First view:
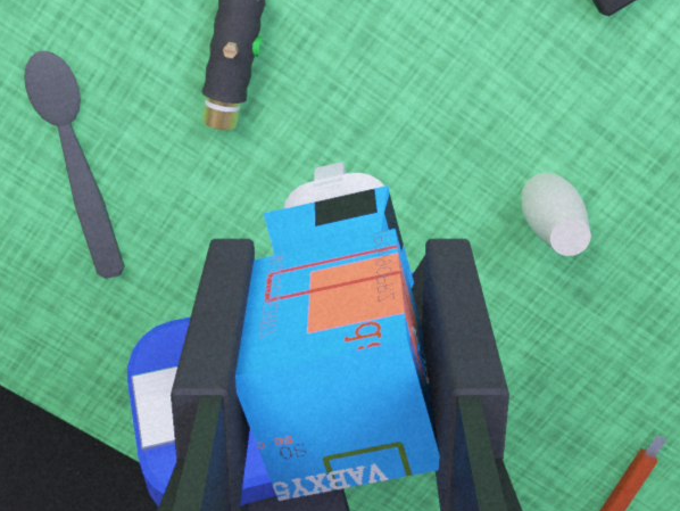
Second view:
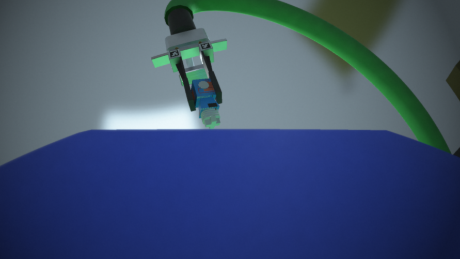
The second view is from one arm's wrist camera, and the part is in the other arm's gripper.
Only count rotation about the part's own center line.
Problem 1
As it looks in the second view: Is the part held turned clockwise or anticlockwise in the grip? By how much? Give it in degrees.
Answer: 14° clockwise
